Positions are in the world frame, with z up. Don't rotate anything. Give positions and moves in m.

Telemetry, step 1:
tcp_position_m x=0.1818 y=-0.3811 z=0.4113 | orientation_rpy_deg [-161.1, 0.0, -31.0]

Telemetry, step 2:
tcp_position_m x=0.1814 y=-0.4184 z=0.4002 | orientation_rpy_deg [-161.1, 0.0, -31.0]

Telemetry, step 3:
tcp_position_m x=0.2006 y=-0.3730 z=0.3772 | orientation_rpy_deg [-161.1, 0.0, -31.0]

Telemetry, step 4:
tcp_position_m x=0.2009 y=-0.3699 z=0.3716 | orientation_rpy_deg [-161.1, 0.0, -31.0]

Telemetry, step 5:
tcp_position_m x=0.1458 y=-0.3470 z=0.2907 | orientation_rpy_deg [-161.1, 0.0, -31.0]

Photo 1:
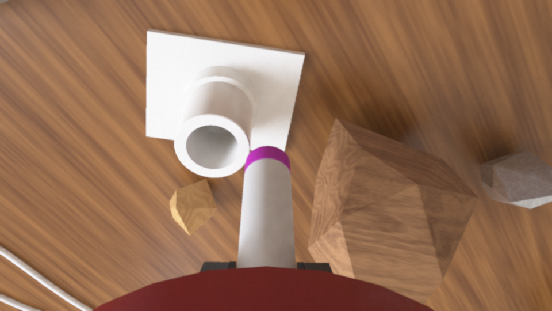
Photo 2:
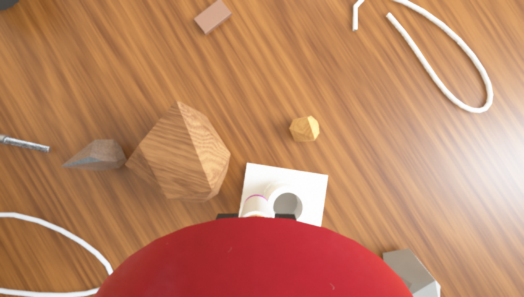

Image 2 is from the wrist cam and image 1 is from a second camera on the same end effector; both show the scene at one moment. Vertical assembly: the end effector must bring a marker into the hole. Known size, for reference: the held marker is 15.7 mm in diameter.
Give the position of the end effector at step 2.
x=0.1814 y=-0.4184 z=0.4002
